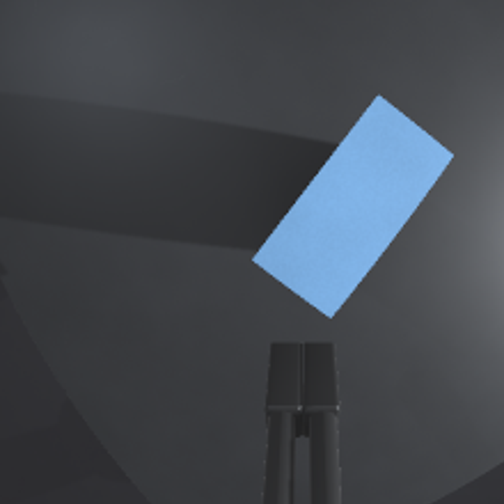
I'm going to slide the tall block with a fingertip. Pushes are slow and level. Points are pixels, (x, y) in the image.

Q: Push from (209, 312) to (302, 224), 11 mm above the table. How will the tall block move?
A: It slides along with almost no turn.
